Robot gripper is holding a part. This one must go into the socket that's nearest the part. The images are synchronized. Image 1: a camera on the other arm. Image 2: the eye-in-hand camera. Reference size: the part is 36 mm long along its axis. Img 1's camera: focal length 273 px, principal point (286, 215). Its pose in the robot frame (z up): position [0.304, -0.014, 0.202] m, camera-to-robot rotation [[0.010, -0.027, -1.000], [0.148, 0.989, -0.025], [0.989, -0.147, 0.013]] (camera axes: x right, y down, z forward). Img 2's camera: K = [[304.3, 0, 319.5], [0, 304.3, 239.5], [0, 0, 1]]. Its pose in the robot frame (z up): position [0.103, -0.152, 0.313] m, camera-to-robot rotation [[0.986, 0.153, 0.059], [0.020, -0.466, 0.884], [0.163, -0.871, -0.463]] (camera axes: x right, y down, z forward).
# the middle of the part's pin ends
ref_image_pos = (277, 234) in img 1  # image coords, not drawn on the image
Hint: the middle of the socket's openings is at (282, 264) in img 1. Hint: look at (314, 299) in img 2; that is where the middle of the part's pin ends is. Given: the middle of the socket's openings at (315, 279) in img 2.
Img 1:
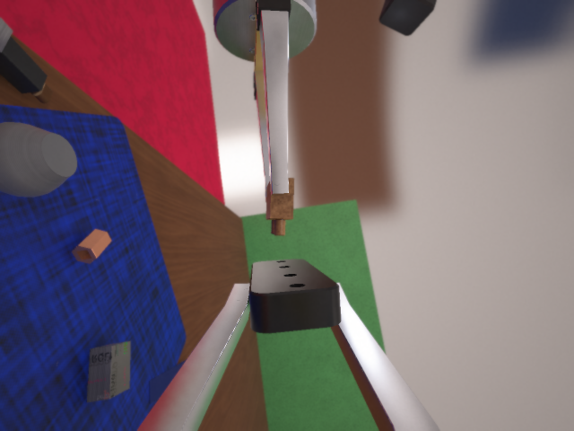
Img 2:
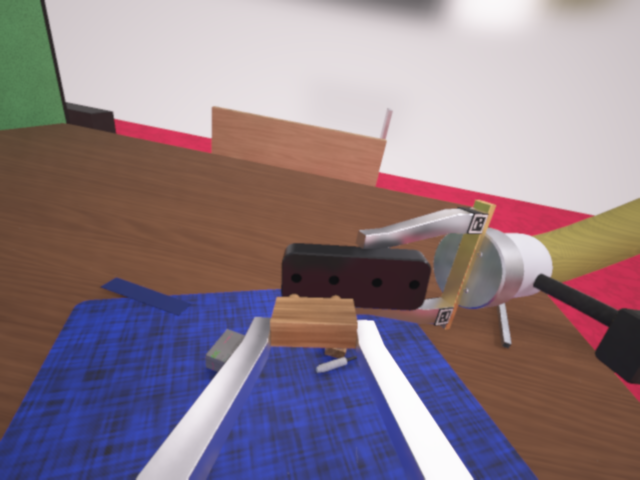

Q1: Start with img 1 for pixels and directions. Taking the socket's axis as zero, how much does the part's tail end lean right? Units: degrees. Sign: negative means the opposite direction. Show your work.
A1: Leading end at (277, 234)
20 mm back along its center line: (278, 205)
If it were straight, that would be at (275, 205)
The difference has a component of 2.6 px right
At about 1.45 px/mm, that's 2.6 / 1.45 = 1.8 mm
Its tail end leans asin(1.8 / 20) = 5° that way, so its leading end points left
Answer: 5
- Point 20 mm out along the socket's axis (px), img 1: (281, 235)
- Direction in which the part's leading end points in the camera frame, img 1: [-0.03, 1.00, -0.04]
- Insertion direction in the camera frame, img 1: [0.06, 1.00, -0.03]
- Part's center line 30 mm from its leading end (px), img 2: (313, 328)
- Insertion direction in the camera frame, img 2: [0.01, -0.39, 0.92]
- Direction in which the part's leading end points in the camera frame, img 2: [0.00, -0.30, 0.95]
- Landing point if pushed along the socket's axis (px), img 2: (315, 282)
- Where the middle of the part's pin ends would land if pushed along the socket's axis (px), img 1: (279, 264)
